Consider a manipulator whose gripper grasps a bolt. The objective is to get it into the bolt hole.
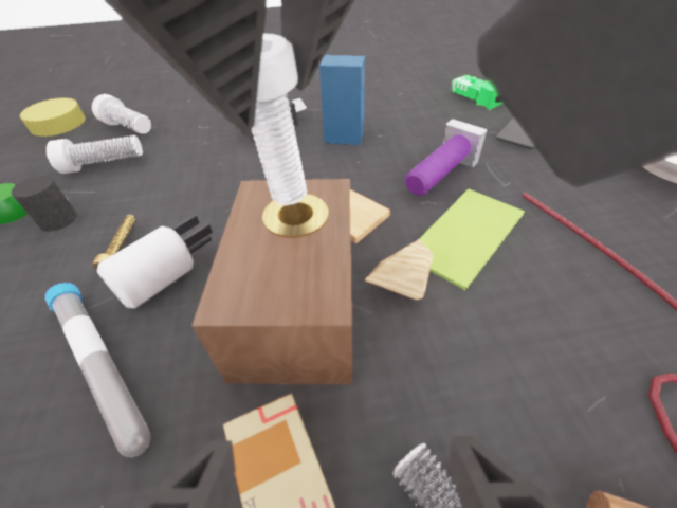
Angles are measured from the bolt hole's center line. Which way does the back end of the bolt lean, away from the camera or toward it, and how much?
Toward the camera, 3 degrees.
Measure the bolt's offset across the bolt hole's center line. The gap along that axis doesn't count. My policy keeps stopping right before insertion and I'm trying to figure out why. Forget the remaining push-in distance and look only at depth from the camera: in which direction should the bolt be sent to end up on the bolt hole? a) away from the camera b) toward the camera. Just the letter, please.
b
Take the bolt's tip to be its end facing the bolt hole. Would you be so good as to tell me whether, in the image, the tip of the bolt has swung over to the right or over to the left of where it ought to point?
It has swung 4° over to the right.
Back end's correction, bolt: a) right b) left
a
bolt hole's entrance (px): [295, 213]
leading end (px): [289, 193]
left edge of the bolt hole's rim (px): [277, 216]
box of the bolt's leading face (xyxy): [273, 183, 305, 204]
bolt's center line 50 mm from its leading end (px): [261, 82]
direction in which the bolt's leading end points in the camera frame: [0.09, 0.64, 0.77]
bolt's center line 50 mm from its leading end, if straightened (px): [270, 77]
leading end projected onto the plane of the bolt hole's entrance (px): [292, 211]
